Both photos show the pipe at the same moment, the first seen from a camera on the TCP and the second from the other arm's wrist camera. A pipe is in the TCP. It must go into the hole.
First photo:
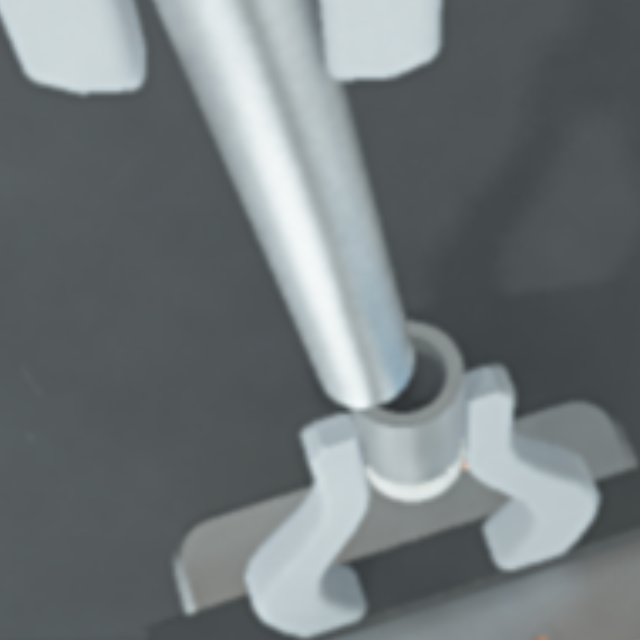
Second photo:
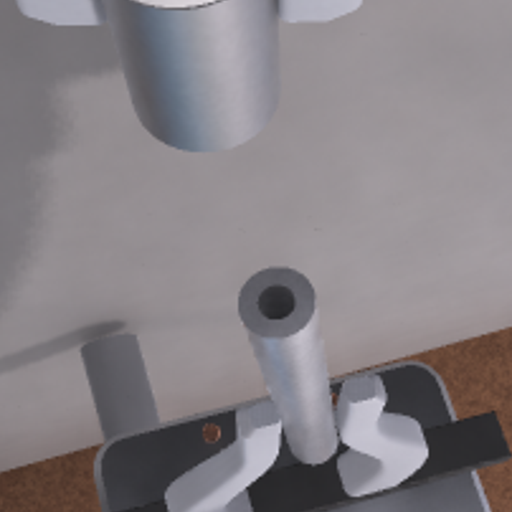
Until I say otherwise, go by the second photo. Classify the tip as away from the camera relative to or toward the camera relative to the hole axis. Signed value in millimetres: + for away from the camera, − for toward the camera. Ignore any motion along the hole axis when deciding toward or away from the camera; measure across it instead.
-12.6
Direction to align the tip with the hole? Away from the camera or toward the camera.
away
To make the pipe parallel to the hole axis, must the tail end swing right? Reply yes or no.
no
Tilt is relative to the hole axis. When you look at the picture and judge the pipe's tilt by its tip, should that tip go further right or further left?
The tip should go further right.
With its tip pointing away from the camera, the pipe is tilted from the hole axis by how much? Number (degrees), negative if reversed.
0
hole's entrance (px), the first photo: (403, 374)
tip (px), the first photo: (365, 362)
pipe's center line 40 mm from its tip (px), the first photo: (268, 82)
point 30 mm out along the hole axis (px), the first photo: (387, 231)
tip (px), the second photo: (276, 302)
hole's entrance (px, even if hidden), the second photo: (206, 88)
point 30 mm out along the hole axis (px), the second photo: (230, 237)
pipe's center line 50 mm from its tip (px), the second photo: (306, 415)
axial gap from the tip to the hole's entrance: 26.3 mm
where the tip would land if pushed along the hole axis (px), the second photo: (268, 186)
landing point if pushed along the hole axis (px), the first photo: (384, 467)
